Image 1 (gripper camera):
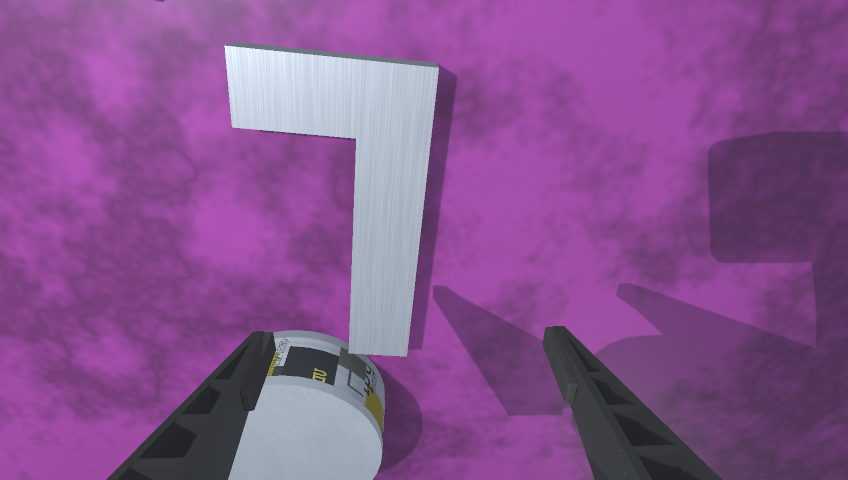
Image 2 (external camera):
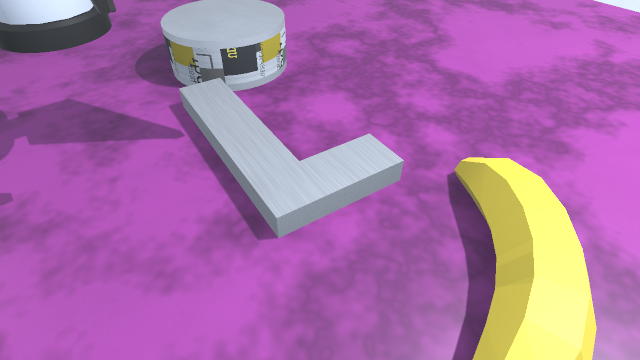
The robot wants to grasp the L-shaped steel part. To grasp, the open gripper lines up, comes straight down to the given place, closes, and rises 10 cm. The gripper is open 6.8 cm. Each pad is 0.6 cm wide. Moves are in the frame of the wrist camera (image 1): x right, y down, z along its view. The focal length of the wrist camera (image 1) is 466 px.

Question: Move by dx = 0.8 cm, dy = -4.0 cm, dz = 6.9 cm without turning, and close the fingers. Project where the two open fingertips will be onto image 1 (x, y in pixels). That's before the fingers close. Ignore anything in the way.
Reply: (350, 202) and (519, 200)

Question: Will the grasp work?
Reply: Yes
